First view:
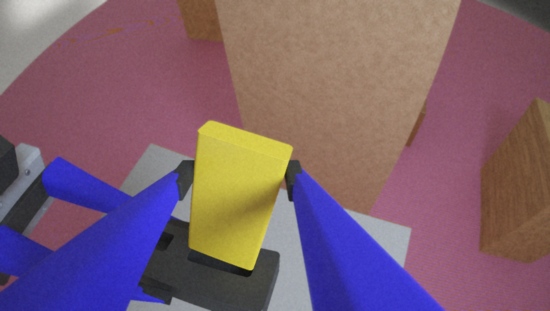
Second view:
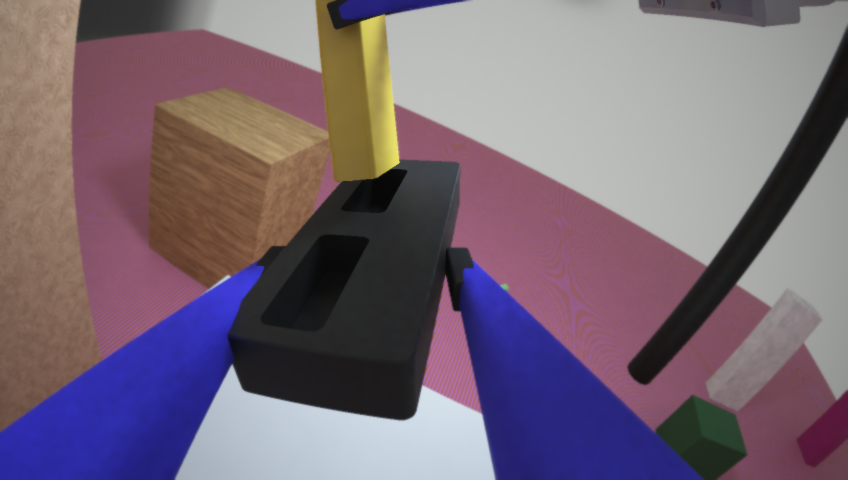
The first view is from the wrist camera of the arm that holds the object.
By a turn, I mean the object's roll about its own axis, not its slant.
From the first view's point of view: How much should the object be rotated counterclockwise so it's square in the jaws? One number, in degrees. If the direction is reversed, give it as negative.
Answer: 14
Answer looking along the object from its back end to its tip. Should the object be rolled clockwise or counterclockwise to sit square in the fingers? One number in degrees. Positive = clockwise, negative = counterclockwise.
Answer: -14
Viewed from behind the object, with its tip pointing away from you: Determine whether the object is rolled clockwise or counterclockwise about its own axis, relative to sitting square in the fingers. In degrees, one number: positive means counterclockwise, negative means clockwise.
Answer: -14
